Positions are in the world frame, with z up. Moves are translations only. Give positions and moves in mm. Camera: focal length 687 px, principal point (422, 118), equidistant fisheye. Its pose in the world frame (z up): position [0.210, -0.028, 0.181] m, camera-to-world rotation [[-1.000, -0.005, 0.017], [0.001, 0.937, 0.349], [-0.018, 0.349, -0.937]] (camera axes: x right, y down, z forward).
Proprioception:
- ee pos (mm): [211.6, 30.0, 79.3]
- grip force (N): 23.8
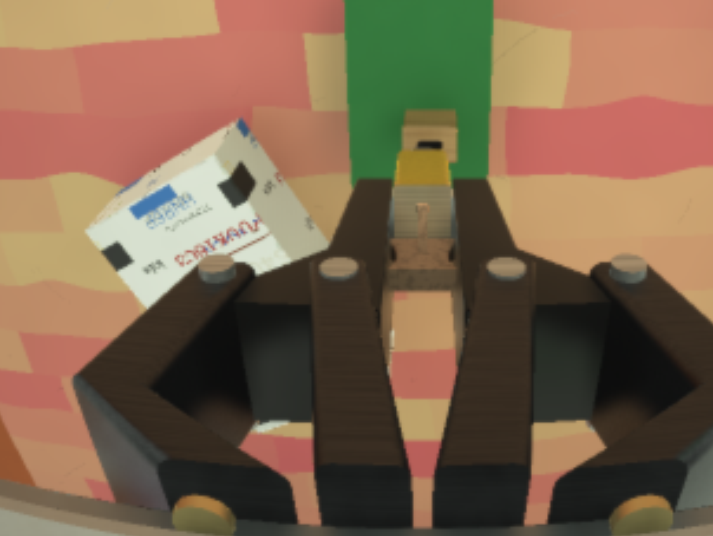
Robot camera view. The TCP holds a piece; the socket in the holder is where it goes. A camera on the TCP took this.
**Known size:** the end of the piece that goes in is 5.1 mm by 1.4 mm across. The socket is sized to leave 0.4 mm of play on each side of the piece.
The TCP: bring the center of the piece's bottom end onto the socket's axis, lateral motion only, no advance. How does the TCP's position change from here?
[-1.7, -0.1, 0.0]

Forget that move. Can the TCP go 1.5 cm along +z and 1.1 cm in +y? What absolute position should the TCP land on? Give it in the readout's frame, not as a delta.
[211.6, 41.0, 94.3]
